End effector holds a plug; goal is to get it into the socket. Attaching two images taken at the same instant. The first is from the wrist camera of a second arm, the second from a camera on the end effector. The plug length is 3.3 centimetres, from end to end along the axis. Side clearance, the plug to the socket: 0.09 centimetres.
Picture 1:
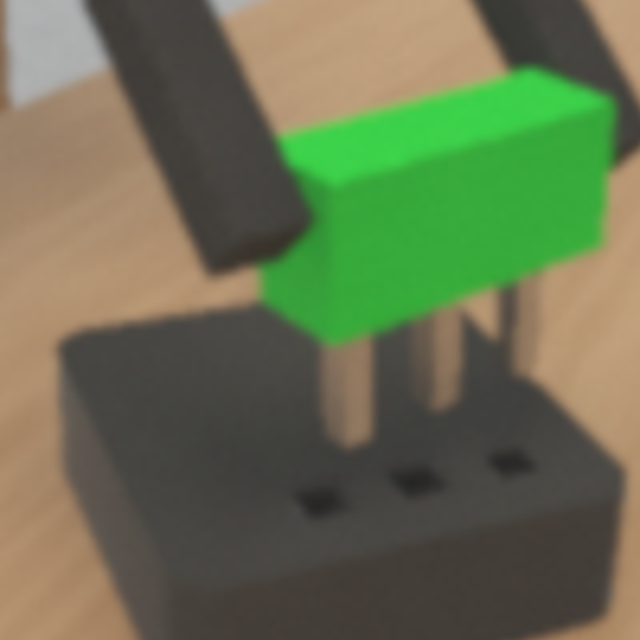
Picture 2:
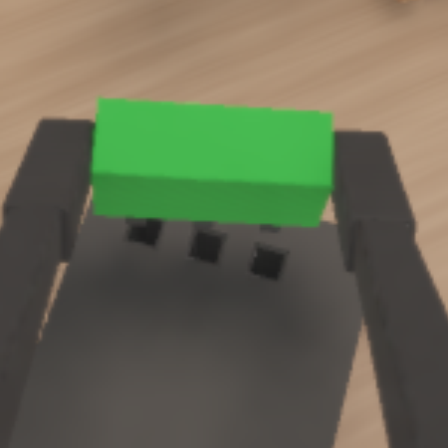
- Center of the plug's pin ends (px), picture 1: [435, 398]
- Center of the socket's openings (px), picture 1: [420, 477]
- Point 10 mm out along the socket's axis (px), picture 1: [424, 401]
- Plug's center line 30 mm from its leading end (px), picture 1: [440, 148]
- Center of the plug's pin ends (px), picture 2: [203, 219]
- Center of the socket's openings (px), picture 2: [206, 245]
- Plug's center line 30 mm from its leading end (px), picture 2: [213, 149]
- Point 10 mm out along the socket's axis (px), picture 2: [206, 226]
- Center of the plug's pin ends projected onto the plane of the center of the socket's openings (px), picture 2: [202, 240]
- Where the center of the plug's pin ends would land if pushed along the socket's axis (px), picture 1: [430, 479]

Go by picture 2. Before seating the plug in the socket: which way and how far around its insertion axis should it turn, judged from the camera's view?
clockwise 14°

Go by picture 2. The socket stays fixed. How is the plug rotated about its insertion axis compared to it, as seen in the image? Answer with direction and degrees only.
counterclockwise 14 degrees

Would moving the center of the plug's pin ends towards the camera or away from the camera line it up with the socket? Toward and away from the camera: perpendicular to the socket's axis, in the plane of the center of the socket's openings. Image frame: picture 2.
Towards

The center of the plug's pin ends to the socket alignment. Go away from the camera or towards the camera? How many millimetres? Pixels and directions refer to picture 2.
Towards, 1.0 mm

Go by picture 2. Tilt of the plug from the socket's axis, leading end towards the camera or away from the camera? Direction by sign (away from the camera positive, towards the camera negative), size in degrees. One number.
+1

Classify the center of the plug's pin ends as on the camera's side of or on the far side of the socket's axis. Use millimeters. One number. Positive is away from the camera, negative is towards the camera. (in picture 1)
-0.3
